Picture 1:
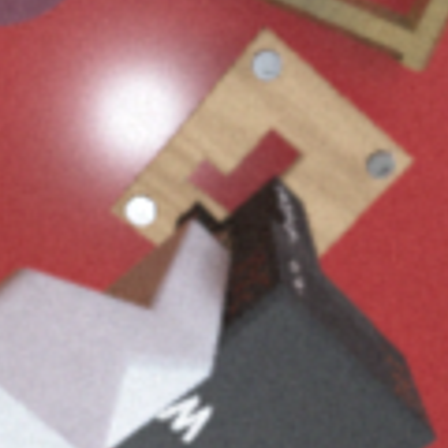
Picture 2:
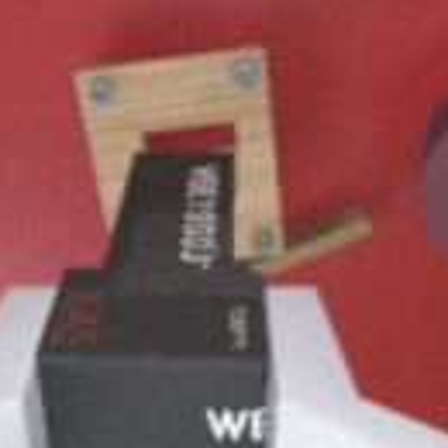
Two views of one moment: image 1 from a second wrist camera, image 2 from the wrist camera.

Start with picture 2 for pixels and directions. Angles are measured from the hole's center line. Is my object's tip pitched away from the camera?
No.
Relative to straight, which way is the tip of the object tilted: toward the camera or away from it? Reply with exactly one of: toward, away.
toward
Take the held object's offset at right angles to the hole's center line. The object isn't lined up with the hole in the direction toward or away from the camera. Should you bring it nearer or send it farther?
Farther
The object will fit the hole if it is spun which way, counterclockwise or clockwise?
counterclockwise
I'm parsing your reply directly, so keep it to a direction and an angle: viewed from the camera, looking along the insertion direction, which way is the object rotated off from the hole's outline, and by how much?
clockwise 8°
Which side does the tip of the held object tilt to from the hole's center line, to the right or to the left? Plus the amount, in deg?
right, 1 deg
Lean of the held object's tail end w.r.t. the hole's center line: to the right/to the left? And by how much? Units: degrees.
left, 1 deg
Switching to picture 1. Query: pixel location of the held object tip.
(250, 222)
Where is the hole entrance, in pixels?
(254, 177)
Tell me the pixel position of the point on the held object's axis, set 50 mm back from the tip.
(261, 339)
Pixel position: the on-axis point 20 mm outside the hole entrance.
(253, 209)
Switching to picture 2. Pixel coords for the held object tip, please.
(185, 196)
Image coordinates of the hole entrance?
(195, 170)
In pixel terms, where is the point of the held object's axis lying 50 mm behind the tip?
(168, 332)
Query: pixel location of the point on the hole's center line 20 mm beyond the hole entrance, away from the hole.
(192, 204)
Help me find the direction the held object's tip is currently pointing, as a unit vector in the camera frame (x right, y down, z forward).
[0.03, -0.52, 0.85]
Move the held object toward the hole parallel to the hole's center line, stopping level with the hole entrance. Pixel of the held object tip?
(188, 162)
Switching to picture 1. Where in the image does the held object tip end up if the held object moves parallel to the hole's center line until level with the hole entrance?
(252, 188)
